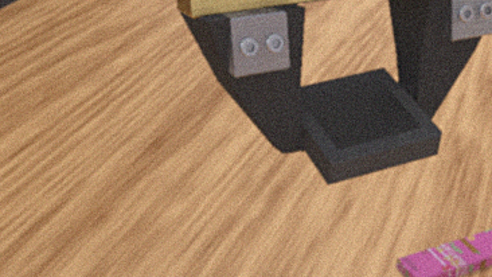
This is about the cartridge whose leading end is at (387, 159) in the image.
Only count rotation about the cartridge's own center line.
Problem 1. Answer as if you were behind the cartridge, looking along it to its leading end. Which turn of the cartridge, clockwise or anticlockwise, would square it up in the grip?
Anticlockwise
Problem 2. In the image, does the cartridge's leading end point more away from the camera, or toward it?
Toward
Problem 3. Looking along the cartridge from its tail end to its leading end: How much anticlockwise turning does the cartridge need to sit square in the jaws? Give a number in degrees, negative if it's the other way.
3
